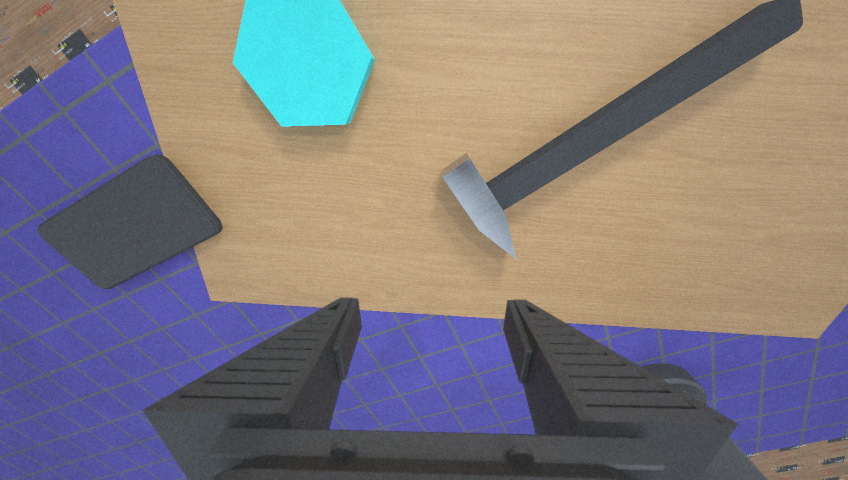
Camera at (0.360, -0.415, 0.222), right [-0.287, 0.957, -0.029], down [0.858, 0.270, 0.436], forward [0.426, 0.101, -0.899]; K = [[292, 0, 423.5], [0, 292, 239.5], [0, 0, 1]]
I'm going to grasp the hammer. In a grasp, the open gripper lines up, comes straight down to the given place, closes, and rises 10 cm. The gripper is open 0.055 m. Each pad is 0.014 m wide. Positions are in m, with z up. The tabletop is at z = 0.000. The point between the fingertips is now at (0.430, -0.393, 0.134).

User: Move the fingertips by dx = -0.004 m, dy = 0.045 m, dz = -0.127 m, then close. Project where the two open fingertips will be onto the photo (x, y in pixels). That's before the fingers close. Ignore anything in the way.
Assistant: (453, 216) and (524, 216)

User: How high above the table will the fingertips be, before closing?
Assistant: 0.007 m

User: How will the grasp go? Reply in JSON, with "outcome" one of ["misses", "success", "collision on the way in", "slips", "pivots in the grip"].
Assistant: {"outcome": "success"}

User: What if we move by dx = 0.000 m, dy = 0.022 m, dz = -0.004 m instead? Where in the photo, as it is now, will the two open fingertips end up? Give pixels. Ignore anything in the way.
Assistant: (415, 318) and (552, 320)

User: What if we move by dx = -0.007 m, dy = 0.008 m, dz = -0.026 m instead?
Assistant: (392, 267) and (514, 268)

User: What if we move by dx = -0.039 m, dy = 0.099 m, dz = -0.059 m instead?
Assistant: (577, 232) and (681, 232)

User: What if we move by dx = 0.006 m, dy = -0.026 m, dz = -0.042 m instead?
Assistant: (326, 254) and (434, 255)
